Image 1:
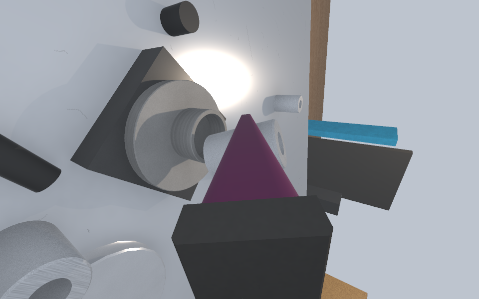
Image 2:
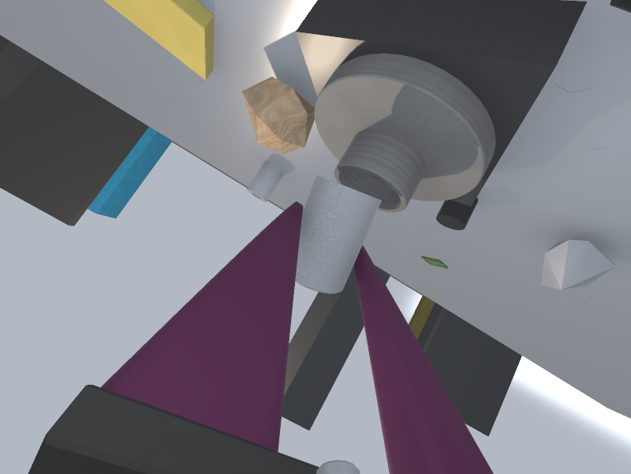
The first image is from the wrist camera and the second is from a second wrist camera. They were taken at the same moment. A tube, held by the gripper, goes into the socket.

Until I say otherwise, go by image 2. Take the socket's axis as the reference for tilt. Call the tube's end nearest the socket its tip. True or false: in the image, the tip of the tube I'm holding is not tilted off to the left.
False
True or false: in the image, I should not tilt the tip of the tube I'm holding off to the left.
True
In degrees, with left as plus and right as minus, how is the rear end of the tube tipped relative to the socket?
-8°
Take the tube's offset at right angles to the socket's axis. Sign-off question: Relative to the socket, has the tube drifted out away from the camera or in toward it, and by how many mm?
In toward the camera, 10.4 mm
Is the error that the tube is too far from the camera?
No
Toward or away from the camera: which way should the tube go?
Away from the camera
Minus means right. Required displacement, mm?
-9.5 mm
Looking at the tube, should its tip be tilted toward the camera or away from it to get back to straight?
away
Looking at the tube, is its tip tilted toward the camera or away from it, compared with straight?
toward
